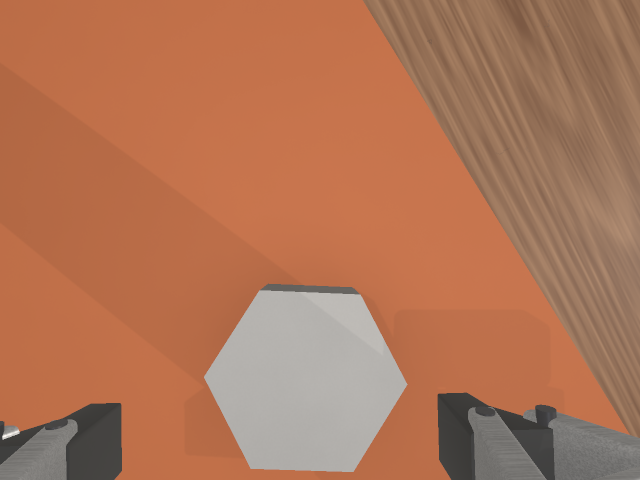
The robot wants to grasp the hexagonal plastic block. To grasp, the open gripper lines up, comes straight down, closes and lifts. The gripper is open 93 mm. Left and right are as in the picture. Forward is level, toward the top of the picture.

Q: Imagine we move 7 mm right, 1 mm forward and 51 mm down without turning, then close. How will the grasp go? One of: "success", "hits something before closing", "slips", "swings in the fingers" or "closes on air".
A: success

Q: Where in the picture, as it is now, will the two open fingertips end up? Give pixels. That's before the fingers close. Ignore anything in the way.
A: (198, 376) and (413, 370)

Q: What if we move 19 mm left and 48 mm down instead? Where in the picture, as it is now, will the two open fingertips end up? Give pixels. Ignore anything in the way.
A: (135, 380) and (355, 374)

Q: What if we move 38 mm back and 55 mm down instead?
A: (184, 462) and (396, 455)

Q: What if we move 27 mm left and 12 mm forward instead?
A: (27, 398) and (346, 389)

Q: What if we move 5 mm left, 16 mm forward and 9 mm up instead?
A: (86, 392) and (429, 382)
